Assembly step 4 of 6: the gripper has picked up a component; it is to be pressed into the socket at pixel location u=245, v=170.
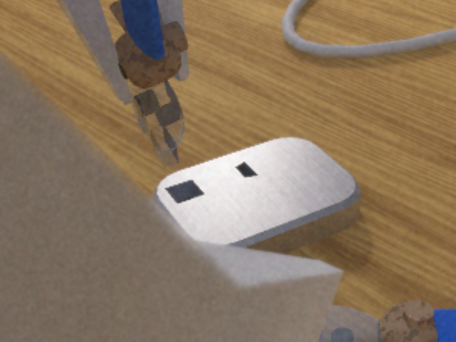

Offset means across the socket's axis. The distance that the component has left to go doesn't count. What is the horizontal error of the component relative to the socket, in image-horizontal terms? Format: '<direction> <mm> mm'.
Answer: left 23 mm
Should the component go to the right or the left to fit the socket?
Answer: It should go to the right.
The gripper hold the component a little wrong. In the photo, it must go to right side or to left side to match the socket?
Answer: Right side
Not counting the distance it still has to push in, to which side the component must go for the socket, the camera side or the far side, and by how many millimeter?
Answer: To the far side, 24 mm.
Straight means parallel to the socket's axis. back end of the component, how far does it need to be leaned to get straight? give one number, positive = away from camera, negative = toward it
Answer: +20°
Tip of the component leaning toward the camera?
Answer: No
